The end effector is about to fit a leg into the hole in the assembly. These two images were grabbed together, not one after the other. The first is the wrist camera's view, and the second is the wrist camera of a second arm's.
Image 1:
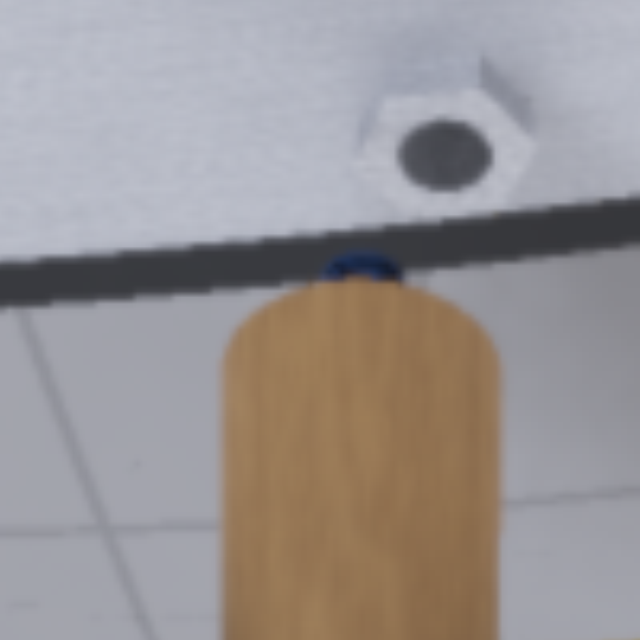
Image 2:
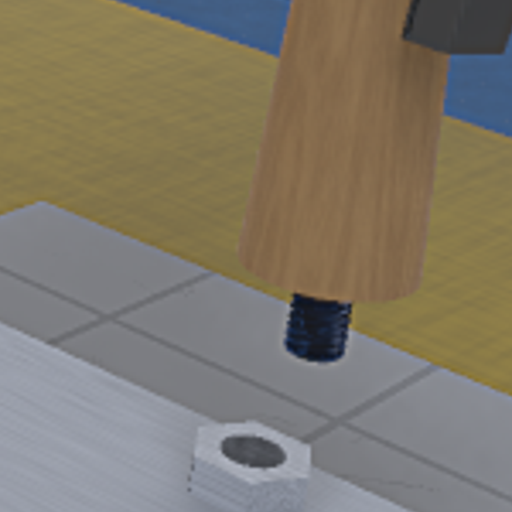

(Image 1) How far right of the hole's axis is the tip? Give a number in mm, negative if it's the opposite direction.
-7.2
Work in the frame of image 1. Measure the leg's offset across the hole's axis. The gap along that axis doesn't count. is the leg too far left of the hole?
yes
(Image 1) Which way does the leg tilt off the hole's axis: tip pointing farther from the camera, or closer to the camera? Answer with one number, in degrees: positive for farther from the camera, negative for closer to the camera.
0
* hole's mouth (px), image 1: x=445, y=156
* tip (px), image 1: x=363, y=282
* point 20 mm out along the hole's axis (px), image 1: x=444, y=300
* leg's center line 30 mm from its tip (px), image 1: x=360, y=547
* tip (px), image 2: x=313, y=350
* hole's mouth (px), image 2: x=253, y=451
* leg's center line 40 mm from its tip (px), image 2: x=364, y=54
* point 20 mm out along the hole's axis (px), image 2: x=277, y=319
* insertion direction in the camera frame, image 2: [-0.09, 0.92, 0.38]
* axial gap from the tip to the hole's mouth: 18.8 mm
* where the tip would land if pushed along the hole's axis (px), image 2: x=289, y=476
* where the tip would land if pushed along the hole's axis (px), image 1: x=370, y=148
